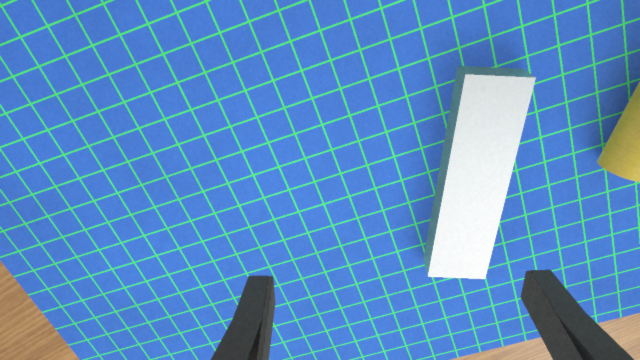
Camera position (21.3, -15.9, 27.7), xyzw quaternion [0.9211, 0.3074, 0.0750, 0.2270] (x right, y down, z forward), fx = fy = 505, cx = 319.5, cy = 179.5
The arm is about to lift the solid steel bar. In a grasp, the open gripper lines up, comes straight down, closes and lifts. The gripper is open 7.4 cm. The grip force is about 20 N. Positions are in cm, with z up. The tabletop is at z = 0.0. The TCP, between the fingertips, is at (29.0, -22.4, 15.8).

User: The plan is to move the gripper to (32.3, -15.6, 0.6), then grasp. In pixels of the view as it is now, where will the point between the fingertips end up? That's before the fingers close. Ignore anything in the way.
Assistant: (490, 49)

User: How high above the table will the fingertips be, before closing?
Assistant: 0.6 cm

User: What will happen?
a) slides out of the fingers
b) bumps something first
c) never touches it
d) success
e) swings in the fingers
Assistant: c

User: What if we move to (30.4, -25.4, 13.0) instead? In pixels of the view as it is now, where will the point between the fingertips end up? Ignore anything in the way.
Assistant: (362, 306)

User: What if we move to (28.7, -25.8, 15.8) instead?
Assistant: (321, 349)

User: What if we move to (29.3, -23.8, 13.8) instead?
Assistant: (370, 278)

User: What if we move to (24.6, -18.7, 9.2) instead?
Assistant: (348, 45)
